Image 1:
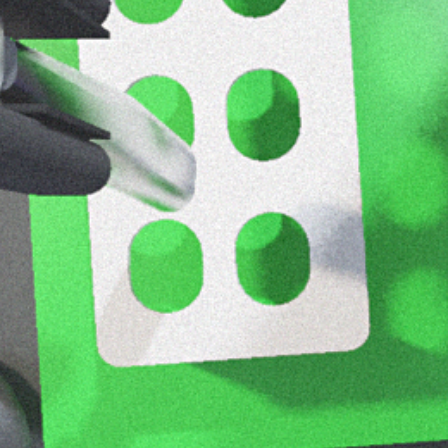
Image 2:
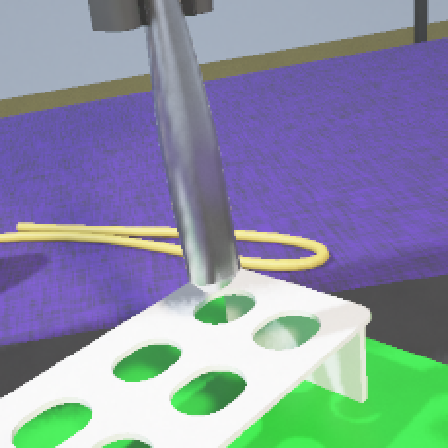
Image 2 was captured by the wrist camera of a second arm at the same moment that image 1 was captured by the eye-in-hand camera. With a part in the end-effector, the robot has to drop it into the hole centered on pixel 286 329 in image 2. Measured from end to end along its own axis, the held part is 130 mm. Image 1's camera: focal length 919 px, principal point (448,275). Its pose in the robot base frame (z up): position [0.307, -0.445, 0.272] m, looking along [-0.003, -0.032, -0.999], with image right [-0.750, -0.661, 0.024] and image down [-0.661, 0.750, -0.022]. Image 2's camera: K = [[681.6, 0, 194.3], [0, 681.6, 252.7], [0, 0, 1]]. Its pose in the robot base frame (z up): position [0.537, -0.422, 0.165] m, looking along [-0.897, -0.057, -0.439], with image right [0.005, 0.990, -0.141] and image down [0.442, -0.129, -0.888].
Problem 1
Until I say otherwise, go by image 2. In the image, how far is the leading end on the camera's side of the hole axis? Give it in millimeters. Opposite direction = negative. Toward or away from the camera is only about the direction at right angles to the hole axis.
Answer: 7
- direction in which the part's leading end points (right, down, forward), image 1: [-0.06, 0.05, 1.00]
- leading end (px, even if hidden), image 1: (173,178)
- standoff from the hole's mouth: 22 mm
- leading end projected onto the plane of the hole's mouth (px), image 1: (198,190)
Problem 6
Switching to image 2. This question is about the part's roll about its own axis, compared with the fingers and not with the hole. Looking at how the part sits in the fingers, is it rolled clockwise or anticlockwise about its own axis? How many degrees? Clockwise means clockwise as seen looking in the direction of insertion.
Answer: clockwise, 2°
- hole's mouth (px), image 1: (165,266)
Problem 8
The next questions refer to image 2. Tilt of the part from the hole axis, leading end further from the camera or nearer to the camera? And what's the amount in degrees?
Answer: 0°
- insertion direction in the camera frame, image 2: [0.14, 0.89, 0.44]
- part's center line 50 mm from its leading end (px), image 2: (183,115)
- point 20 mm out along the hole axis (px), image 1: (140,263)
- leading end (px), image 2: (216,284)
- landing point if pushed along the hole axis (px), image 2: (226,348)
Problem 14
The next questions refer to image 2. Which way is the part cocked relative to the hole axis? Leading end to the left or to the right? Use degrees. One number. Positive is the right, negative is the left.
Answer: 2
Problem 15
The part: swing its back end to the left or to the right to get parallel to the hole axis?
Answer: right
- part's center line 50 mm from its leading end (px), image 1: (99,130)
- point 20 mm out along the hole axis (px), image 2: (280,272)
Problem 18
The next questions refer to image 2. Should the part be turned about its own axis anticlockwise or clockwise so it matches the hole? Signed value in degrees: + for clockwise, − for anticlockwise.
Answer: -6
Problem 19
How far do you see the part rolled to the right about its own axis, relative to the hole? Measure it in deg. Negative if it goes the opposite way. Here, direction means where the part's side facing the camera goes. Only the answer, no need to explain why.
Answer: -6
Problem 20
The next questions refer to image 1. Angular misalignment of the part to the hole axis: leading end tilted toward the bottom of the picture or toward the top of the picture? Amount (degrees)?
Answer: down, 2°
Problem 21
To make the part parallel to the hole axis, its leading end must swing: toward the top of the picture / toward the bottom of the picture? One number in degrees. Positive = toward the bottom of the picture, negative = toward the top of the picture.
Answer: -2
